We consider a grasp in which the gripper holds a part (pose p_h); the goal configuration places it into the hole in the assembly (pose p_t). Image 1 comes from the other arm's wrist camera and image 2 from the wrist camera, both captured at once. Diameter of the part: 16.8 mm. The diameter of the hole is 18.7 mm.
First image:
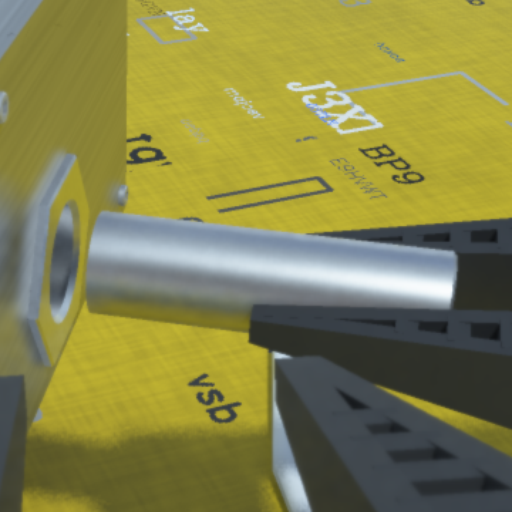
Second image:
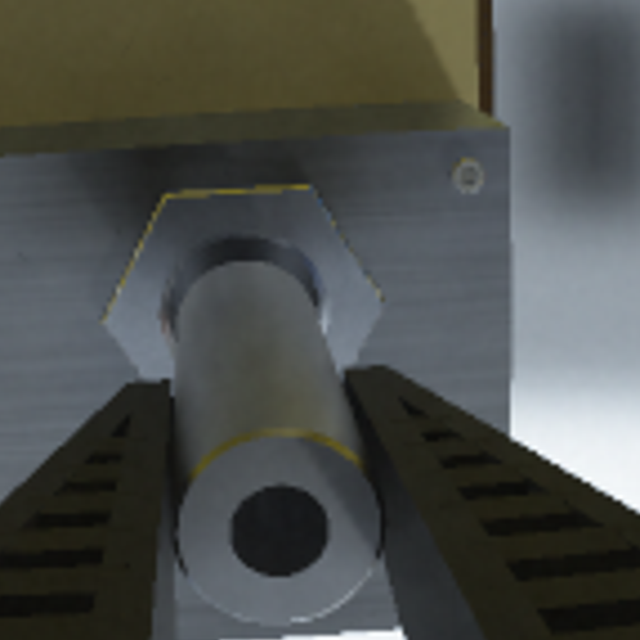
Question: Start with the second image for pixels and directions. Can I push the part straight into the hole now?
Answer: Yes. It's lined up and straight, so guide it straight in.
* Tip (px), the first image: (97, 262)
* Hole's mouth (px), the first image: (65, 261)
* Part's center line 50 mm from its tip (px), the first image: (407, 299)
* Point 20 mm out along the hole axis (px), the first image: (186, 275)
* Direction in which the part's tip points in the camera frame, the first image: [-0.98, -0.12, 0.15]
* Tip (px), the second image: (247, 330)
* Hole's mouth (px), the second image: (244, 313)
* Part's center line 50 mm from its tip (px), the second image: (274, 498)
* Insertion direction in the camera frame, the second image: [-0.06, -0.26, 0.96]
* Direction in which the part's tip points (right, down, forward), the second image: [-0.06, -0.26, 0.96]
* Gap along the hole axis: 5.4 mm
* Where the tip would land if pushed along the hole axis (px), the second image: (245, 318)
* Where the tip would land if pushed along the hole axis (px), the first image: (65, 258)
